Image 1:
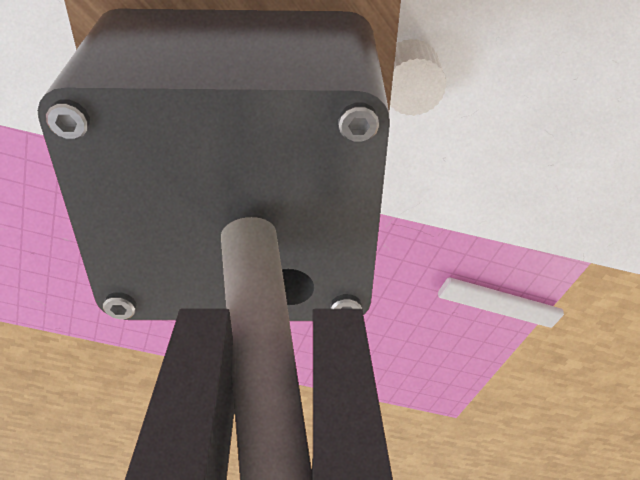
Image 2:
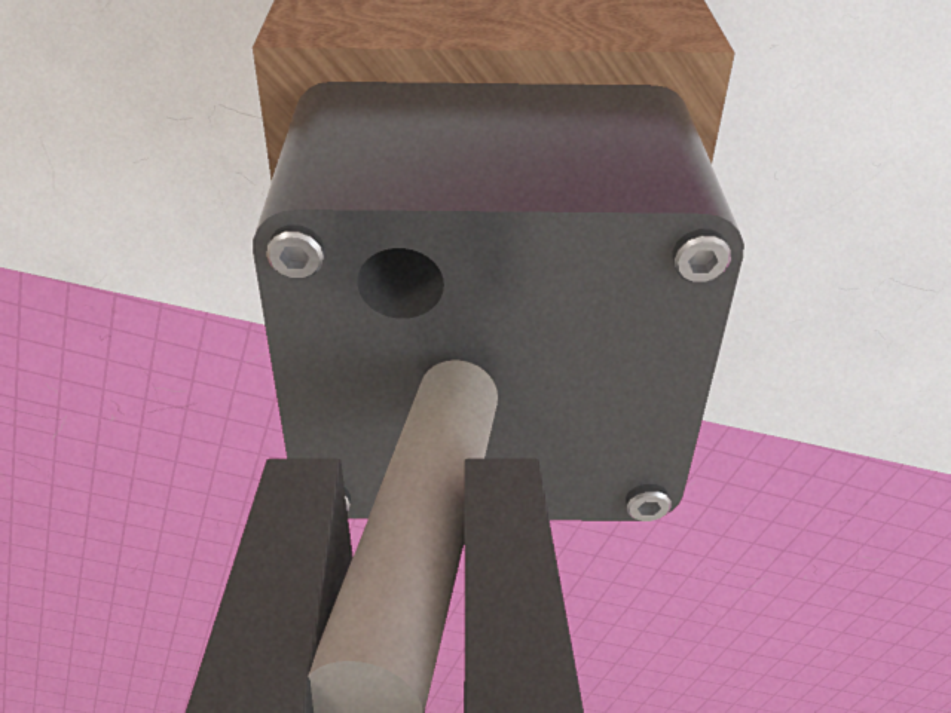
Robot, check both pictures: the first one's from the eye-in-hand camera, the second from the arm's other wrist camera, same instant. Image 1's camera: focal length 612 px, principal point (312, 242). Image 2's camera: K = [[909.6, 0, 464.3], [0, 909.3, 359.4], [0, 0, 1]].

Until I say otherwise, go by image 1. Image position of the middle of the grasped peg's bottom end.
(248, 235)
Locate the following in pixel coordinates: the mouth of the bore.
(288, 287)
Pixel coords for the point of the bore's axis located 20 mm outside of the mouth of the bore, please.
(285, 361)
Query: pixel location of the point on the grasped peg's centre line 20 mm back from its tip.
(258, 324)
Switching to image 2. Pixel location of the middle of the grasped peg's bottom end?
(458, 394)
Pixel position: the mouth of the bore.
(400, 284)
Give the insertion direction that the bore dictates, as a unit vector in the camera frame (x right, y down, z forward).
[0.00, -0.65, 0.76]
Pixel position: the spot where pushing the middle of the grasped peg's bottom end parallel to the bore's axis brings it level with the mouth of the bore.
(458, 382)
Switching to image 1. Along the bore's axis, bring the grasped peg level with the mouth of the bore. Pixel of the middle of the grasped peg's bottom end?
(249, 227)
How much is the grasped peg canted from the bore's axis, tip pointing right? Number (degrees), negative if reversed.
-10
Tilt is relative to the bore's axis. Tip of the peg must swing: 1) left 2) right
2
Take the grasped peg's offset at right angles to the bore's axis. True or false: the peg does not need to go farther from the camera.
False
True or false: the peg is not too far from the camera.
True
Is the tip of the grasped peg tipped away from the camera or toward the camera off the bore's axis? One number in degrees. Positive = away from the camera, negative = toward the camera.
-11
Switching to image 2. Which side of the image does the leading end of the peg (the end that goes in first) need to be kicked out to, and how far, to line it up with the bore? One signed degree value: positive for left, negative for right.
9°
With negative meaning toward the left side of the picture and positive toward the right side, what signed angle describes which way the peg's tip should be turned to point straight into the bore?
-9°
